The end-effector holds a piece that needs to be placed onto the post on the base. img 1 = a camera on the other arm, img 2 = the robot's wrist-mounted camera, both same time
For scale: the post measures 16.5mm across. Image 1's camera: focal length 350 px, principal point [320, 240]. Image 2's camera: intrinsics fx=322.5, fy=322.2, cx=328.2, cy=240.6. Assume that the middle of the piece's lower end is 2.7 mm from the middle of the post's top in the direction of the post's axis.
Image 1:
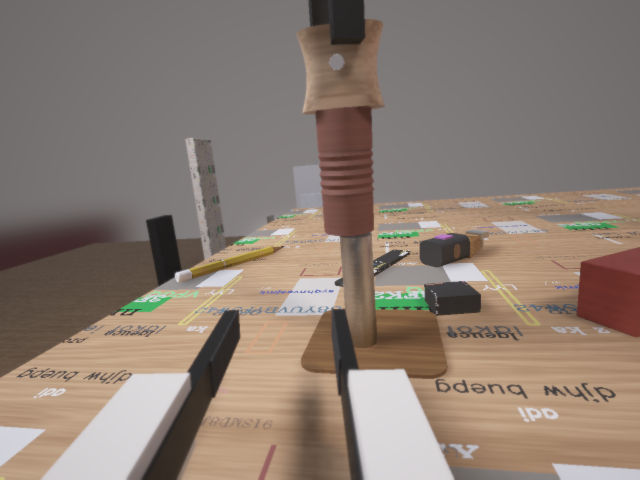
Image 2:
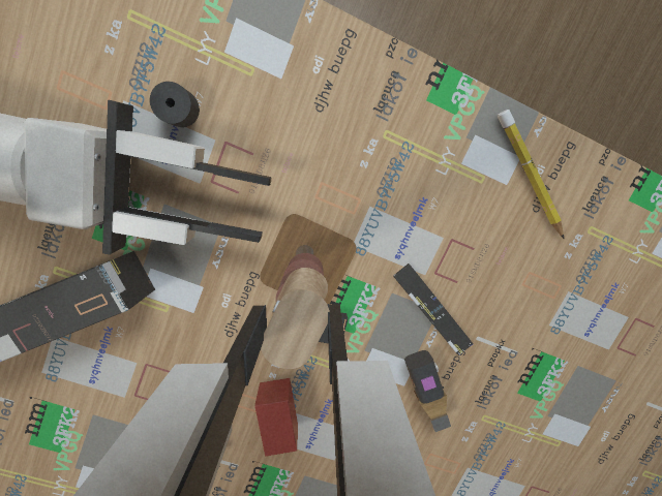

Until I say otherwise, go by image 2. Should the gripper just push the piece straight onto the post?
Not yet. Tilt the piece's back end 2.9 degrees right, pivoting on its leading end. Move the piece 3 mm to the far side. Then push it straight on.
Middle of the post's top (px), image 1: [355, 234]
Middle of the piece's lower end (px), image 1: [349, 230]
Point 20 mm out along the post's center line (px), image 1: [353, 195]
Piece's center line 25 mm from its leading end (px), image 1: [346, 180]
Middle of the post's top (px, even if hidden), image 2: [304, 273]
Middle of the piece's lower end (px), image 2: [305, 270]
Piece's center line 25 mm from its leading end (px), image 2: [303, 281]
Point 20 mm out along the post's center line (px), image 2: [304, 282]
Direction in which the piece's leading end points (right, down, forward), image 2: [-0.02, -0.20, 0.98]
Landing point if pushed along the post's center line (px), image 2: [305, 269]
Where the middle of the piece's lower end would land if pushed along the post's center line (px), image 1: [349, 235]

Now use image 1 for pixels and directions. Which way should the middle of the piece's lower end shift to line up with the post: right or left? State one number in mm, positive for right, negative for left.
3

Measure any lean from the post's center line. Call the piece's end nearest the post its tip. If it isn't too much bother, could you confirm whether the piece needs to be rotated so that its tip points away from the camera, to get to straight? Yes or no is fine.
No
